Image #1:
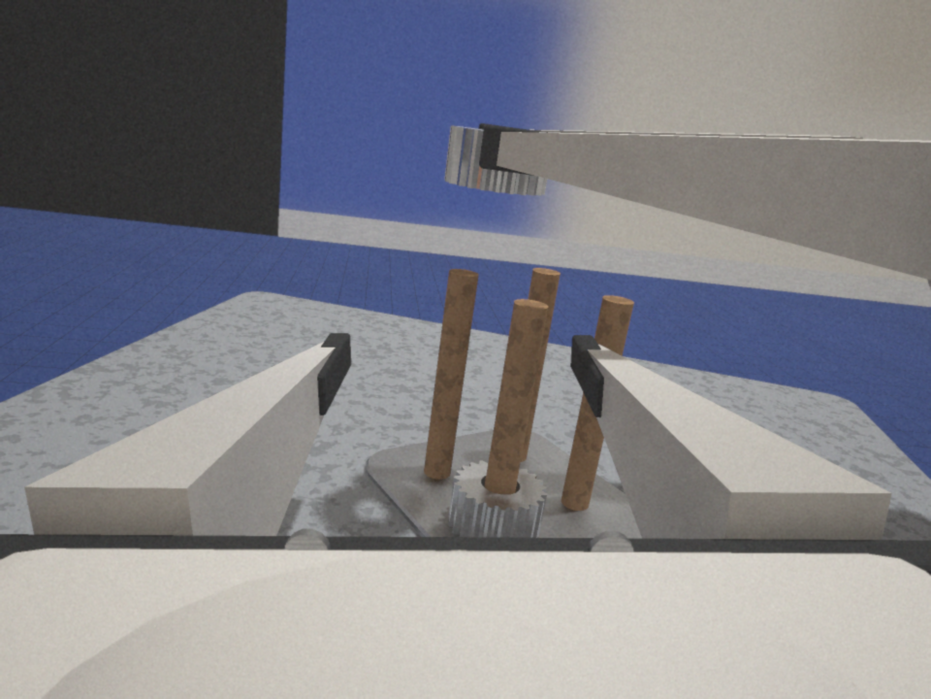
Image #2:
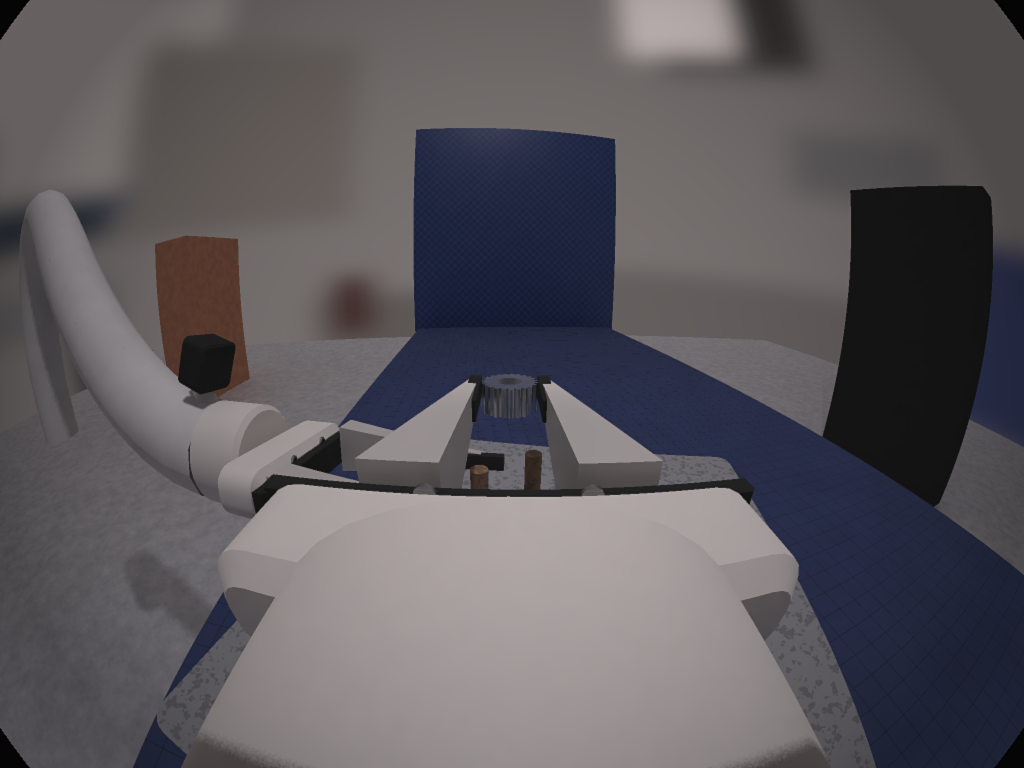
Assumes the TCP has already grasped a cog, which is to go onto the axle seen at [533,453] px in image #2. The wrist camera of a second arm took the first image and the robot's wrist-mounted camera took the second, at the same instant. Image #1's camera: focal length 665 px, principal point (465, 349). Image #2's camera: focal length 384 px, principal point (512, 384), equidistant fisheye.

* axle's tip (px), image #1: (463, 272)
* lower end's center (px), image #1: (494, 187)
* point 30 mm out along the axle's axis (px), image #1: (478, 166)
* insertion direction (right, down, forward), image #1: [-0.13, 0.94, 0.32]
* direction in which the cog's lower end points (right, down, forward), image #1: [-0.13, 0.94, 0.32]
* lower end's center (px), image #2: (509, 408)
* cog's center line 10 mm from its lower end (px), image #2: (509, 388)
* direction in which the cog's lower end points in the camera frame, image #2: [-0.01, 0.96, 0.29]
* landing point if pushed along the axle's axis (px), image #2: (509, 457)
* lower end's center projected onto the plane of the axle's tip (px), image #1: (480, 284)
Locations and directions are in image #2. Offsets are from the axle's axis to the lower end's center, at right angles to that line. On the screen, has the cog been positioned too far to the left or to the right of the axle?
It has been positioned too far to the left.
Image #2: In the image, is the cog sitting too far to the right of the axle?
No
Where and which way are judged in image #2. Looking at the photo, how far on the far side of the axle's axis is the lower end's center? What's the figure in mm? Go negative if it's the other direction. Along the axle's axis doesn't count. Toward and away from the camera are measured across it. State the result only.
-4.9
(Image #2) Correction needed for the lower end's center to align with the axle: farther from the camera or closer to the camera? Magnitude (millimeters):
farther, 4.9 mm
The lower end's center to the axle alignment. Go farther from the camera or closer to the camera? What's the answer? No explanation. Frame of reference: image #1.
farther
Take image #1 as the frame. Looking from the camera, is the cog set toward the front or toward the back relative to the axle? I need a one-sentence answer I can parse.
It is set toward the front.
